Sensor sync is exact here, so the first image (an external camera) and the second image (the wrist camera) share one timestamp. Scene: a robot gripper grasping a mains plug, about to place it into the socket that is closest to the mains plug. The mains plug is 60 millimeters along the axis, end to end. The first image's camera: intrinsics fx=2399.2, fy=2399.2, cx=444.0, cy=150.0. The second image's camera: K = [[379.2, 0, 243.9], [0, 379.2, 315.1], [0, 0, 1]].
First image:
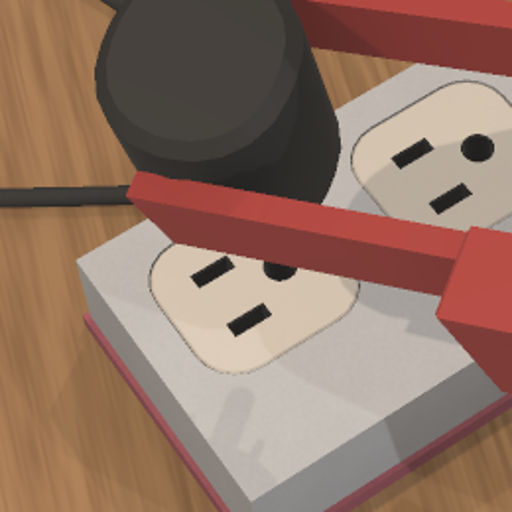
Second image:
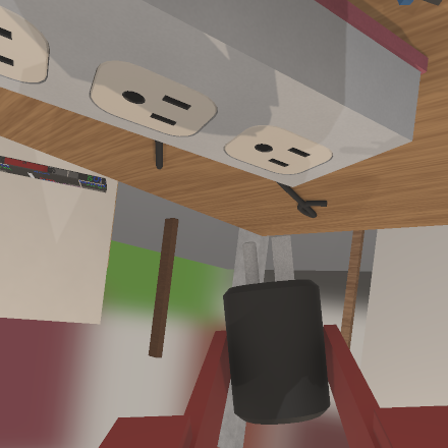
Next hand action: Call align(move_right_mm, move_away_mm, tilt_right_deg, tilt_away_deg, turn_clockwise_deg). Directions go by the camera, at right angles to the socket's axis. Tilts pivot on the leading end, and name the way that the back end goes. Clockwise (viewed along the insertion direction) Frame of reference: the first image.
align(-4.0, 2.2, 7, 10, 34)
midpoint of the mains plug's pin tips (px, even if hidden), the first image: (264, 194)
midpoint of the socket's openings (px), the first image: (254, 281)
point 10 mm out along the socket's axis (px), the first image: (250, 254)
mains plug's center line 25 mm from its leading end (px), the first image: (238, 140)
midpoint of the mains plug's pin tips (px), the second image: (265, 241)
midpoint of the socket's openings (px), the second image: (277, 153)
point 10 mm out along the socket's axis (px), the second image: (273, 180)
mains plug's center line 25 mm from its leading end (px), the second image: (272, 312)
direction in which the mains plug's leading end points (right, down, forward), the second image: [-0.10, -1.00, 0.00]
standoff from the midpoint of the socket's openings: 33 mm
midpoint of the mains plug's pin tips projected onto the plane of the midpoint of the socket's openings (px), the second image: (277, 147)
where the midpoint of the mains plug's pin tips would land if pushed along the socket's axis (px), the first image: (276, 289)

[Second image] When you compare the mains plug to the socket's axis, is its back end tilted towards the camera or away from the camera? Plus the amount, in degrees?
1 degree away

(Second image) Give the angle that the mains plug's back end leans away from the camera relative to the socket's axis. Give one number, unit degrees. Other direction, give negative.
1
